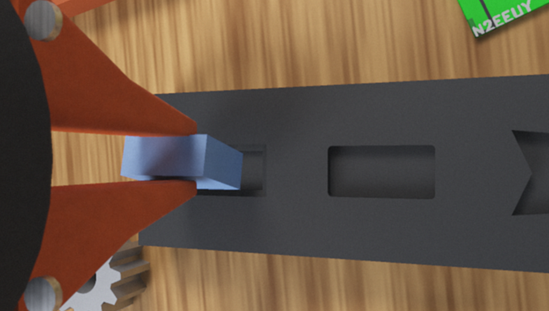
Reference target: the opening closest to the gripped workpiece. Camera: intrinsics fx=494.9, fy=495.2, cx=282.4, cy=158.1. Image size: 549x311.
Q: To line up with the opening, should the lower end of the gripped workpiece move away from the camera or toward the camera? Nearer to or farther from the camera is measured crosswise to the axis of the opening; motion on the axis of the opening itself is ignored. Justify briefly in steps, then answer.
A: Leading end at x=204, y=171, opening at x=222, y=170
Gap along the axis ≈ 8.0 mm
Pushed straight in, it lands at x=216, y=170
Its miss has a component of 5.5 px away from the camera
Scale that way ≈ 2.9 px/mm
Offset = 5.5 / 2.9 = 1.9 mm
=> toward
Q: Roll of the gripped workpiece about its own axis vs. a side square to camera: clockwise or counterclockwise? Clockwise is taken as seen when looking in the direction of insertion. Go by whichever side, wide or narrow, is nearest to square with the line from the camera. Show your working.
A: Across its leading end, its midline runs from x=202, y=188 to x=205, y=153
Square to the camera, that would run from x=197, y=187 to x=210, y=154
So it's rolled about 18° counterclockwise
=> counterclockwise
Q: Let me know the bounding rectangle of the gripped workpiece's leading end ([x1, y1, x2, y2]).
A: [166, 153, 243, 189]
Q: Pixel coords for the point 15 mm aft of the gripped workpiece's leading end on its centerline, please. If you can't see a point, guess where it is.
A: x=177, y=161
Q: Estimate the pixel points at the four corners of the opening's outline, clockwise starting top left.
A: x=185, y=151, x=260, y=150, x=260, y=190, x=185, y=188
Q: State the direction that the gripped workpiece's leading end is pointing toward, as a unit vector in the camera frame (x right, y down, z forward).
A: [0.33, 0.20, 0.92]
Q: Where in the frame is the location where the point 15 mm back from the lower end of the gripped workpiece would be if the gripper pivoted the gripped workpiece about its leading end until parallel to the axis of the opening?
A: x=177, y=172
